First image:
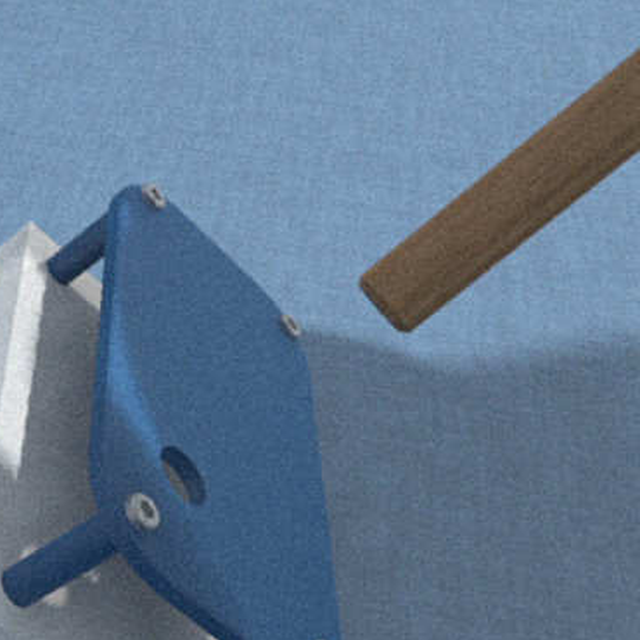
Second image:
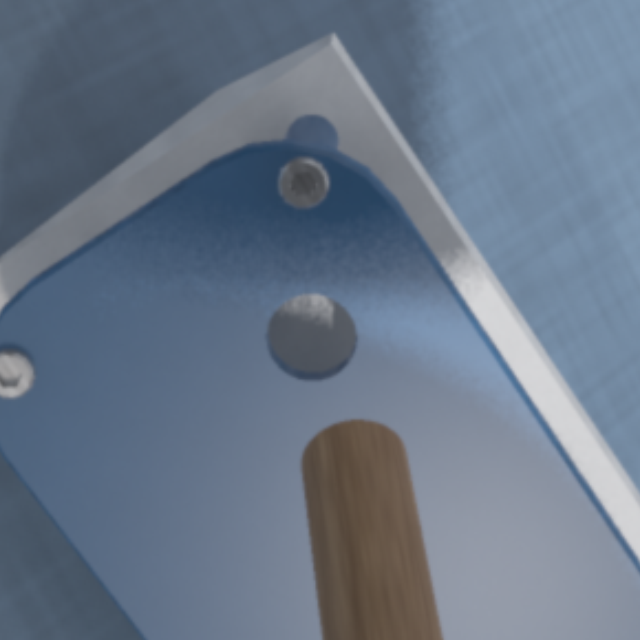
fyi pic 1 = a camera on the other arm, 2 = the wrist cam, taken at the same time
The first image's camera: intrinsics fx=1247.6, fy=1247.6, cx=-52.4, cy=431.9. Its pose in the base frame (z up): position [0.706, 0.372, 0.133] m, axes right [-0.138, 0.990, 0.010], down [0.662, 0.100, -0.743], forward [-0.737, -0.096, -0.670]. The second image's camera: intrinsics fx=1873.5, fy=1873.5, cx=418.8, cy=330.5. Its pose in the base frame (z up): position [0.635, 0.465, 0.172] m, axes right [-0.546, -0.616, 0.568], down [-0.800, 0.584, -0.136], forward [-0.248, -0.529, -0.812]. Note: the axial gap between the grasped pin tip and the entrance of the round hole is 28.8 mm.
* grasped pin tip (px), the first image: (379, 309)
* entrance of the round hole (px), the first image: (183, 475)
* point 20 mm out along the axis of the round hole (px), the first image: (329, 386)
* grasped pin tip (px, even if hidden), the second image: (353, 455)
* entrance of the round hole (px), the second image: (311, 338)
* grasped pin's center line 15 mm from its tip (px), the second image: (376, 599)
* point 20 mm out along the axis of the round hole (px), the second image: (301, 413)
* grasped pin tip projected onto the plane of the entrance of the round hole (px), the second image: (358, 339)
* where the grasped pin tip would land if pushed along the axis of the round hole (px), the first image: (164, 445)

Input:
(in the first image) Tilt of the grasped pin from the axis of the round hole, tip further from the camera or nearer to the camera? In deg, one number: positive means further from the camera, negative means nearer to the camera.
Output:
-19.0

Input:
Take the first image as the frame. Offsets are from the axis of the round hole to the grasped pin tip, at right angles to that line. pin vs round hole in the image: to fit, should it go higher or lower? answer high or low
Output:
low

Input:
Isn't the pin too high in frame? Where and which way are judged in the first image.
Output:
Yes

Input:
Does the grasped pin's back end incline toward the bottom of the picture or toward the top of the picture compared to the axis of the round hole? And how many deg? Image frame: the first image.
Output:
up, 7.1°

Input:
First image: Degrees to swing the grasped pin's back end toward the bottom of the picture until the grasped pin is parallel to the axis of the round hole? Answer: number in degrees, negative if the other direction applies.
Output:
7.1
